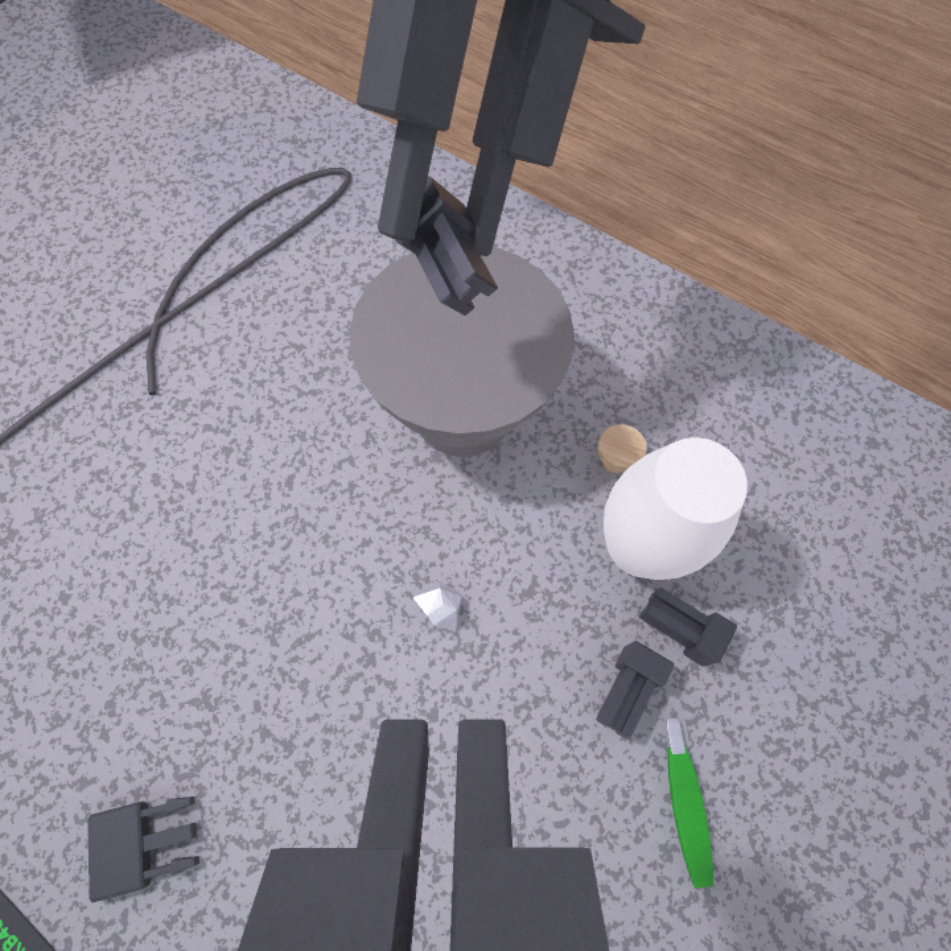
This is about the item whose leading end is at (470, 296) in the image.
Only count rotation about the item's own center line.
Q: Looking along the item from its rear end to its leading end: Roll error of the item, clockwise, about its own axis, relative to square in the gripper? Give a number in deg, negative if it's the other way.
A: -20
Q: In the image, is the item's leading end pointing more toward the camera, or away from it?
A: toward
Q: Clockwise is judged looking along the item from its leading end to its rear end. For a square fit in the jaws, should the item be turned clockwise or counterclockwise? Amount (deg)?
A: counterclockwise, 20°
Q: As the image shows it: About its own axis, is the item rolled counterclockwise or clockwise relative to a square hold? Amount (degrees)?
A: clockwise, 20°
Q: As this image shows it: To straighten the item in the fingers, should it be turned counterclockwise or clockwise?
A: counterclockwise
